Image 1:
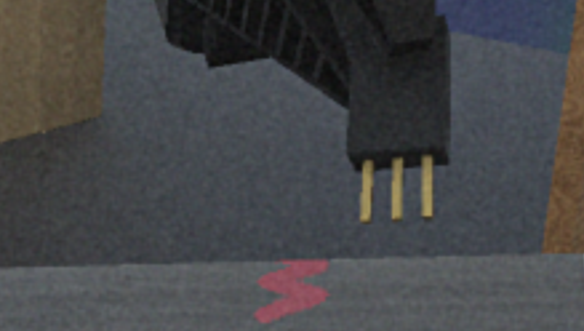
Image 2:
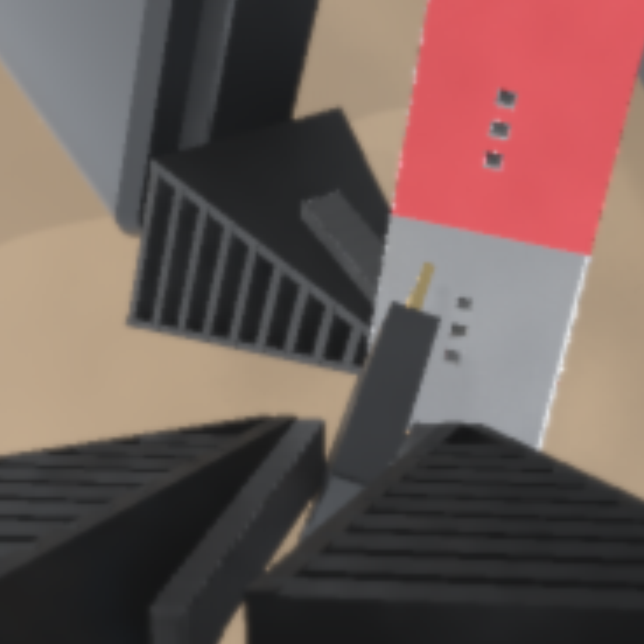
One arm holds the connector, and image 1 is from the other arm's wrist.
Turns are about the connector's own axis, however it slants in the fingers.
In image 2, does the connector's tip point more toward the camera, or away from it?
Away

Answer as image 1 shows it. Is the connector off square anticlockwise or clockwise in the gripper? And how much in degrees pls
Anticlockwise, 23 degrees
